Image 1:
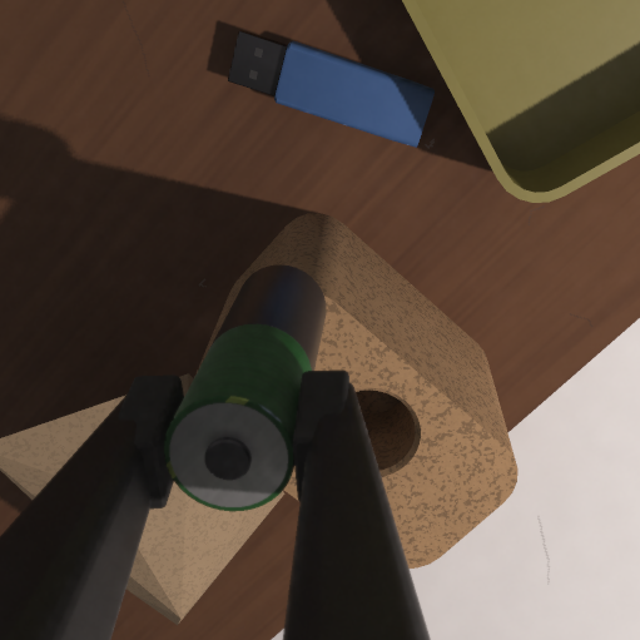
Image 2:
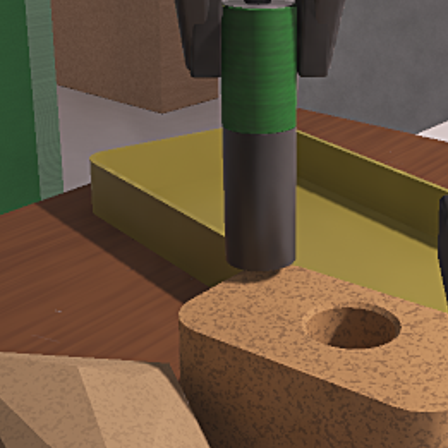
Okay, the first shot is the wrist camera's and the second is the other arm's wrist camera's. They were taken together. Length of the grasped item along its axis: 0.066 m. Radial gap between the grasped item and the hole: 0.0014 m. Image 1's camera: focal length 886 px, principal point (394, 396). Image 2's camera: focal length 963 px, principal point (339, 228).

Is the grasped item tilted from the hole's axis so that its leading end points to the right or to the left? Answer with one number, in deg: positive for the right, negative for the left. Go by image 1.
1
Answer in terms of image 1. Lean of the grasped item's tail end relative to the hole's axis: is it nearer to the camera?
yes
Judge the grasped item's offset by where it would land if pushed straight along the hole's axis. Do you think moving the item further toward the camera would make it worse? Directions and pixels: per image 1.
Yes
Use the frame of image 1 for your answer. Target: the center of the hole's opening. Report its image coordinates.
(368, 434)
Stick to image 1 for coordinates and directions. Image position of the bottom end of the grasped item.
(282, 307)
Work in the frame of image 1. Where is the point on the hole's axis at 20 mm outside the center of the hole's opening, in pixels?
(368, 481)
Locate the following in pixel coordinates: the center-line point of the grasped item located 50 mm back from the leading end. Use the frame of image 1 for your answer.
(245, 410)
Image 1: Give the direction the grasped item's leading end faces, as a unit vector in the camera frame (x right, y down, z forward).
[0.00, -0.41, 0.91]
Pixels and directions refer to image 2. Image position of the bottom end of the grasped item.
(261, 258)
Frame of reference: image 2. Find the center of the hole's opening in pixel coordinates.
(351, 324)
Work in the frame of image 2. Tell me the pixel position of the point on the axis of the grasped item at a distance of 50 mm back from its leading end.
(258, 66)
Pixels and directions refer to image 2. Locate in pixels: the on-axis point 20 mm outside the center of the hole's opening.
(355, 245)
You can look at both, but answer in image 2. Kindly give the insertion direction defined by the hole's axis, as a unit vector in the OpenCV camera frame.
[-0.05, 0.92, 0.39]
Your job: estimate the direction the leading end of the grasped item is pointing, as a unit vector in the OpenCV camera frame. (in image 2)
[-0.02, 0.94, 0.35]
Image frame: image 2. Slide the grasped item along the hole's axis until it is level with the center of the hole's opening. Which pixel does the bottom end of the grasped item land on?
(260, 268)
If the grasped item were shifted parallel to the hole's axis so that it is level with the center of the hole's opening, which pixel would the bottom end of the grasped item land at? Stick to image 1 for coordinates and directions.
(283, 302)
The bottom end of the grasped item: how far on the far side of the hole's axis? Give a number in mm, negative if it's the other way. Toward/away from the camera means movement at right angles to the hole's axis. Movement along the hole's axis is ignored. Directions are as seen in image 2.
28.3
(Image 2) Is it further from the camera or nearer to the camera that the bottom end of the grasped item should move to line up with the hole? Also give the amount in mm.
nearer, 28.3 mm
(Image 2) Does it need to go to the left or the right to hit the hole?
right
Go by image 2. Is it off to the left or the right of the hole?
left
